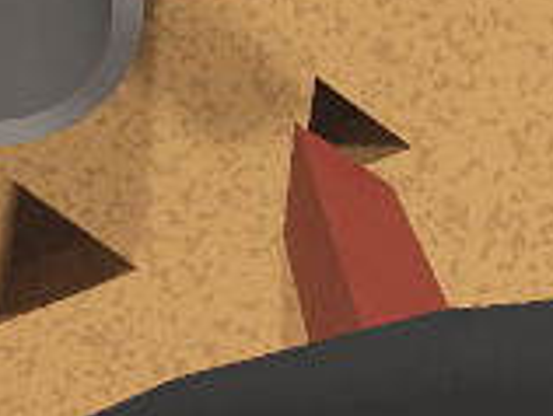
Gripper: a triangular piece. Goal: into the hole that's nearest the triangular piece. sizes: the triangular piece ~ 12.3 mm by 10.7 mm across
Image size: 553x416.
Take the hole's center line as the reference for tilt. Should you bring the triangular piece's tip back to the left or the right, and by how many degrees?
The right, 4.8°
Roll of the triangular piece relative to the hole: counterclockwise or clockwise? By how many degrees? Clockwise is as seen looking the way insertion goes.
Counterclockwise, 2.0°
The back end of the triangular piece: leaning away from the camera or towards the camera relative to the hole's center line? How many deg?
Towards, 0.4°
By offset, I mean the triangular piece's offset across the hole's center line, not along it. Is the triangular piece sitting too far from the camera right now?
Yes
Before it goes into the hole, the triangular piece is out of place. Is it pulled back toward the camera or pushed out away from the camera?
Pushed out
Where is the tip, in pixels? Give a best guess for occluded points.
(323, 181)
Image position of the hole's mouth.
(342, 138)
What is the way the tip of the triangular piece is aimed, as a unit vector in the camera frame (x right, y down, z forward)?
[-0.06, -0.21, 0.97]
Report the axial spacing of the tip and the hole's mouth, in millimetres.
6.2 mm
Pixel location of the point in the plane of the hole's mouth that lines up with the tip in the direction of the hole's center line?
(322, 161)
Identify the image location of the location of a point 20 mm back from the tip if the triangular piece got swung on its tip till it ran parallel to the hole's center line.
(329, 255)
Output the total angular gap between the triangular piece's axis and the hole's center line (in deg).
4.8°
